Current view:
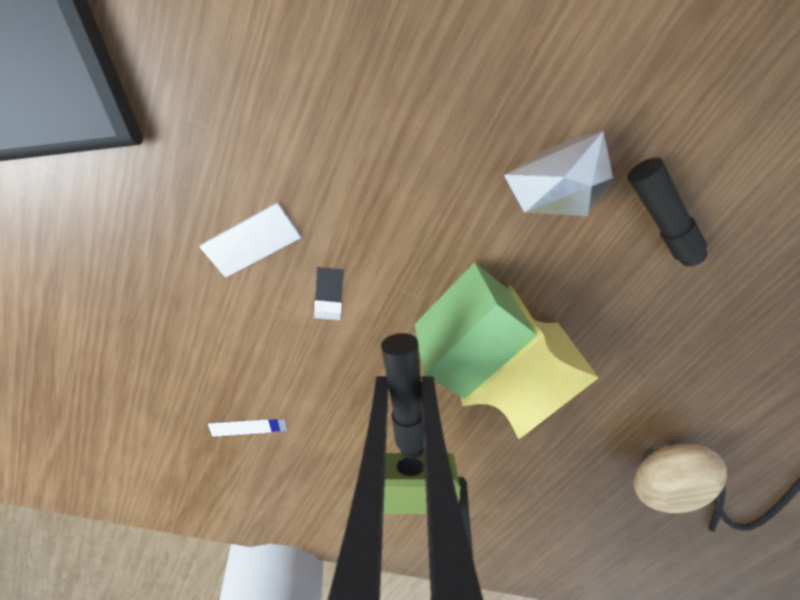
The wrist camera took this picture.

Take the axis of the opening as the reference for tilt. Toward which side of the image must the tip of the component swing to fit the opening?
Left
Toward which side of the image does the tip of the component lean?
Right
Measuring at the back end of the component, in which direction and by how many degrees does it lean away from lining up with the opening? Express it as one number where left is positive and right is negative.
+5°
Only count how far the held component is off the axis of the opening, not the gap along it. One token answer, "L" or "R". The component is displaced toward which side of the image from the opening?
R
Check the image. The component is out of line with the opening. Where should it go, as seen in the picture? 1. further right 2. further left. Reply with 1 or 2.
2
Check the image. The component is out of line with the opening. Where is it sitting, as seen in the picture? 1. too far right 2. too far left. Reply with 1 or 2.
1
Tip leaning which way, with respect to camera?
Away from the camera.
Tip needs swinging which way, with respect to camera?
Toward the camera.
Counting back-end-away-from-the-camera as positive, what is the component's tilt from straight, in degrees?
-13 degrees
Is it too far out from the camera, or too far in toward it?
Too far out from the camera, 1.8 mm.
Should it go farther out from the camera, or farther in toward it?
Farther in toward the camera, 1.8 mm.
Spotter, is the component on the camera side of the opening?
No
